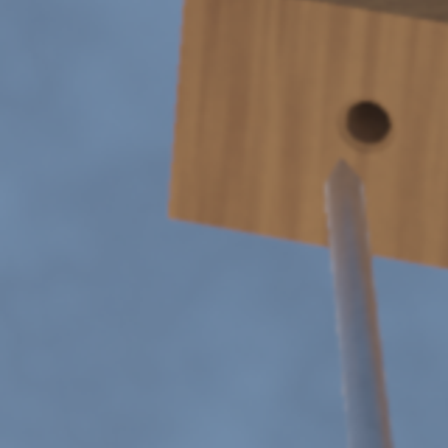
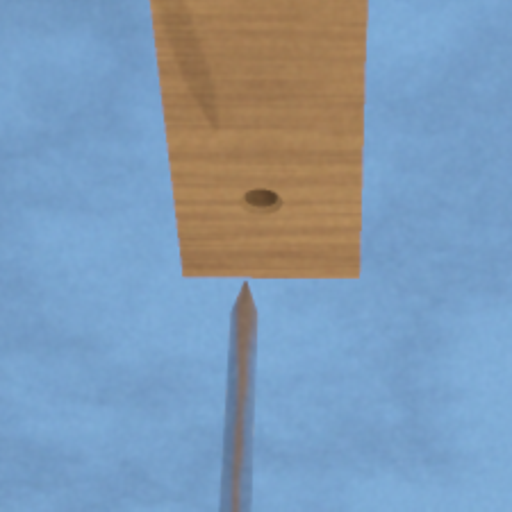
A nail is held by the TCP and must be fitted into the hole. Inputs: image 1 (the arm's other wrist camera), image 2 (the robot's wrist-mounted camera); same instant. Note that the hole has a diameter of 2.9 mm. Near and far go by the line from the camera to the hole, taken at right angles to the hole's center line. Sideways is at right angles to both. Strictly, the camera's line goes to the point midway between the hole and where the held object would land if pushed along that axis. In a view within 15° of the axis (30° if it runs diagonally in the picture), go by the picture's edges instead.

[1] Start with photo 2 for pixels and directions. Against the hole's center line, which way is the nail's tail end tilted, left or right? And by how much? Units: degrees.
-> 0 degrees

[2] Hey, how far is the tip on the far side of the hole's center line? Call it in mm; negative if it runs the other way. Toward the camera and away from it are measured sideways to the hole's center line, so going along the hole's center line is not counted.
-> +0.1

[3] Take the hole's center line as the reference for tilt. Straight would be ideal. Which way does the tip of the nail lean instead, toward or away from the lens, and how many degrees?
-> Away from the lens, 16°

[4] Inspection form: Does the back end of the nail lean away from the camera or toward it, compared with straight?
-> The back end leans 16° toward the camera.

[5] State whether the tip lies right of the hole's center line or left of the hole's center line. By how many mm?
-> left, 1.0 mm

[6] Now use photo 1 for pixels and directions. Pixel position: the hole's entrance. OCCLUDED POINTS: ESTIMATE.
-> (366, 125)

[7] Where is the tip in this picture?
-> (341, 160)

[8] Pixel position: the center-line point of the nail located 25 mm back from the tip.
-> (365, 390)

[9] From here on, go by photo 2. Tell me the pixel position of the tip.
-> (245, 282)

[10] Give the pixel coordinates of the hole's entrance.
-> (260, 202)

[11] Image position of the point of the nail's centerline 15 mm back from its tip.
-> (238, 444)

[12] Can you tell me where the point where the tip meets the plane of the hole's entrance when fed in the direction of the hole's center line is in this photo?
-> (249, 201)

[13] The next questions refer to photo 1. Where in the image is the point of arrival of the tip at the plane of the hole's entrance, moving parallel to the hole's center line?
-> (368, 111)
